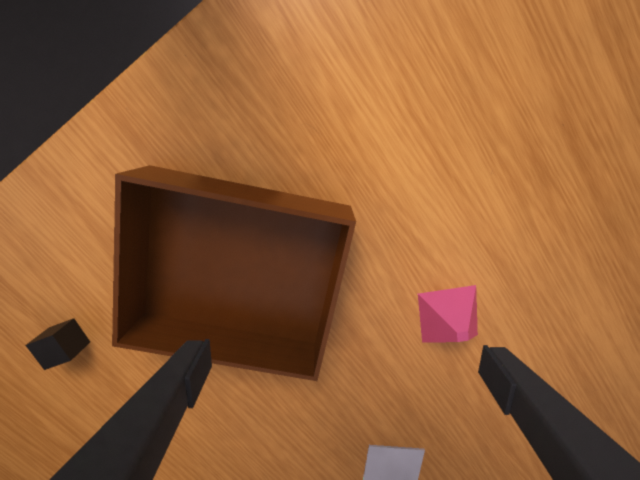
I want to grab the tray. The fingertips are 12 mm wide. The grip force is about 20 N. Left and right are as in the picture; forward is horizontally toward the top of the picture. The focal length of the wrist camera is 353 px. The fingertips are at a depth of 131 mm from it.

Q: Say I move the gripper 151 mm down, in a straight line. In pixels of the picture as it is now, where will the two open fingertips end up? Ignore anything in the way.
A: (269, 232) and (397, 235)

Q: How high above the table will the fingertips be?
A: 32 mm

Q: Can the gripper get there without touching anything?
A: Yes

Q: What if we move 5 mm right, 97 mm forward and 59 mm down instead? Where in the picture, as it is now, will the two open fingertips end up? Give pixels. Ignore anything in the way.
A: (240, 84) and (465, 89)

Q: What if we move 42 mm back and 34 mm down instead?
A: (239, 381) and (439, 385)

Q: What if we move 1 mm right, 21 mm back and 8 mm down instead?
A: (225, 383) and (467, 388)

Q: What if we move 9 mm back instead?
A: (213, 372) and (476, 377)
